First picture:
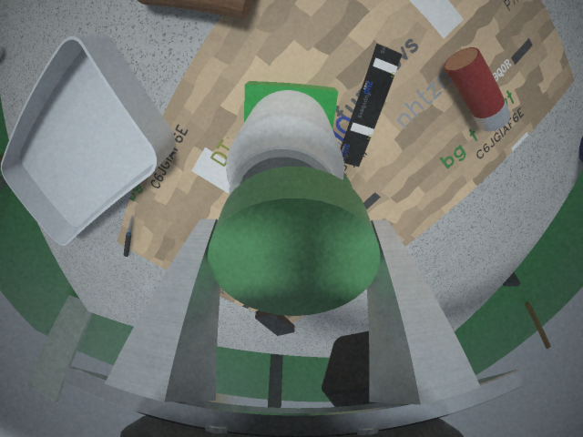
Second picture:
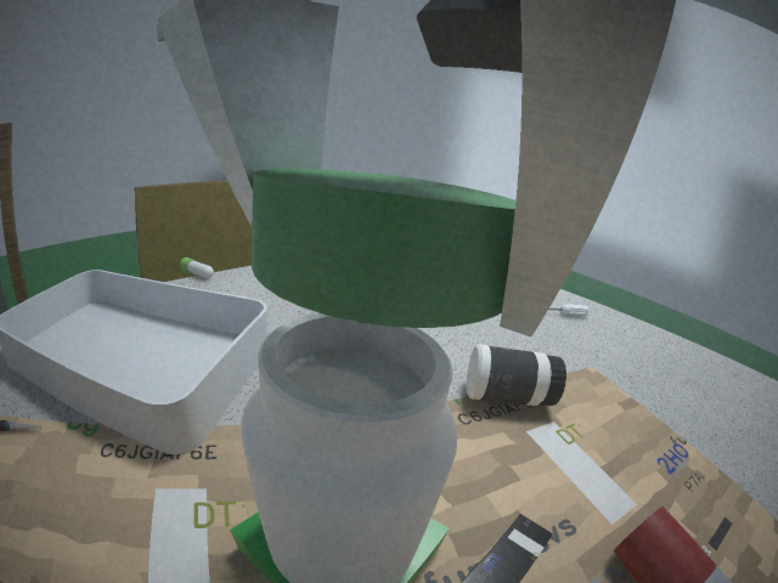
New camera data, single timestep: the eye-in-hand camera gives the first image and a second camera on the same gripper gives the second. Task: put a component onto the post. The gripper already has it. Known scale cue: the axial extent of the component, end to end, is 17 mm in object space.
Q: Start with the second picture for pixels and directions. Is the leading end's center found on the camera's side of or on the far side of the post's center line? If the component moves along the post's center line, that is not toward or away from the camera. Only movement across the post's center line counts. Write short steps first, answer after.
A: The second picture: leading end at [384, 266], post at [356, 351]
The first picture: leading end at [294, 233], post at [282, 198]
Let g be the gap along the axis, d the offset away from the second picture's camera, and s the offset to the right in the second picture
s ≈ 3.9 mm
In the second picture it looks 17.1 mm out along the axis: 0.85 g + 0.53 d - 0.02 s = 17.1
In the first picture it looks 11.9 mm out along the axis: 0.55 g - 0.67 d - 0.5 s = 11.9
Solving: g = 21.9 mm, d = -2.7 mm
=> camera's side
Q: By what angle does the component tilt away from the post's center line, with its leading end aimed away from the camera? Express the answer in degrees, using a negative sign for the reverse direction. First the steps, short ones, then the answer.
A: Leading end at [384, 266]
10 mm back along its center line: [390, 217]
If it were straight, that would be at [390, 217]
The difference has a component of 0.0 px away from the camera
At about 0.85 px/mm, that's 0.0 / 0.85 = 0.0 mm
Its back end leans asin(0.0 / 10) = 0° that way
=> 0
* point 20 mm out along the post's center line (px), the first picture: [280, 229]
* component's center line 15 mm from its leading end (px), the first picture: [293, 266]
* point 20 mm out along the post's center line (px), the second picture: [364, 269]
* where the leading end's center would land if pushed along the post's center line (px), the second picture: [373, 359]
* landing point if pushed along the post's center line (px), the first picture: [294, 198]
